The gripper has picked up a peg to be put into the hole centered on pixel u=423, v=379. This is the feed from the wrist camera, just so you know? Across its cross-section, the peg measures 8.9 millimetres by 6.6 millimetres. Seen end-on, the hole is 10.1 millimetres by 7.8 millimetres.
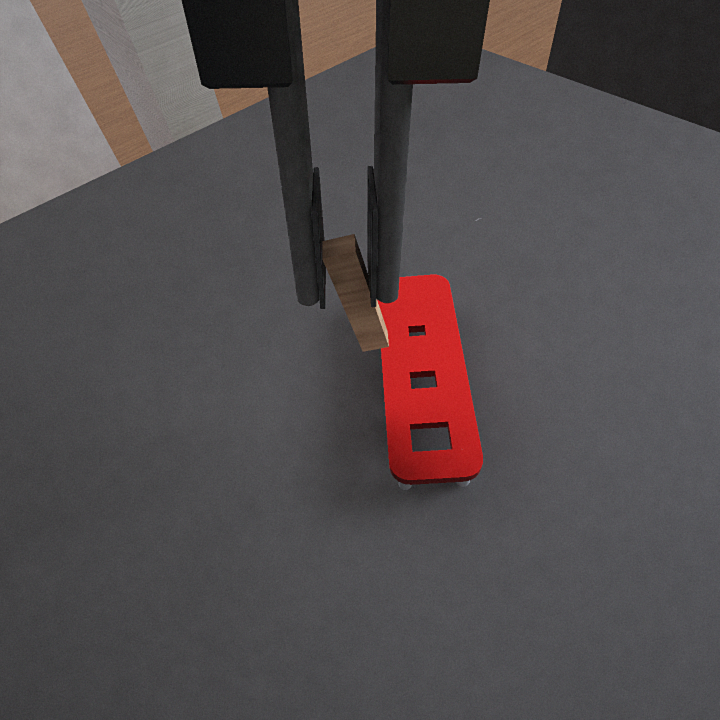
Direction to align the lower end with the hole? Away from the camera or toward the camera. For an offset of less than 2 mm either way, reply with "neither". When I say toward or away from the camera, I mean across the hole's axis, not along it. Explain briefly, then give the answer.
Lower end at [375, 341], hole at [423, 379]
Gap along the axis ≈ 31.0 mm
Pushed straight in, it lands at [379, 389]
Its miss has a component of 9.6 px toward the camera
Scale that way ≈ 2.19 px/mm
Offset = 9.6 / 2.19 = 4.4 mm
So: Away
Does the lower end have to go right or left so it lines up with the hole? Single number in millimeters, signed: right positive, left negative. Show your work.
Lower end at [375, 341], hole at [423, 379]
Gap along the axis ≈ 31.0 mm
Pushed straight in, it lands at [379, 389]
Its miss has a component of 43.9 px left
Scale that way ≈ 2.59 px/mm
Offset = 43.9 / 2.59 = 16.9 mm
So: 16.9
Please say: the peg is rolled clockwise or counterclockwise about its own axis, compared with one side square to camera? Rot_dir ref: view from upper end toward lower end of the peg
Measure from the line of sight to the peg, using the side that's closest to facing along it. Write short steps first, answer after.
Across its lower end, its midline runs from [362, 343] to [388, 338]
Square to the camera, that would run from [362, 346] to [387, 336]
So it's rolled about 13° clockwise
So: Clockwise
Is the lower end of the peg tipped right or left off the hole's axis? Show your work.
Lower end at [375, 341]
30 mm back along its center line: [351, 280]
If it were straight, that would be at [369, 276]
The difference has a component of 17.6 px left
At about 3.55 px/mm, that's 17.6 / 3.55 = 5.0 mm
Its upper end leans asin(5.0 / 30) = 10° that way, so its lower end points right
So: Right
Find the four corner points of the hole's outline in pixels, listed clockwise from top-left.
[409, 372], [435, 370], [437, 387], [411, 388]
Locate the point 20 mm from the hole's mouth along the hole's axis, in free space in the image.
[424, 349]
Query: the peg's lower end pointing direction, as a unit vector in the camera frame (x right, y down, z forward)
[0.25, 0.54, 0.81]
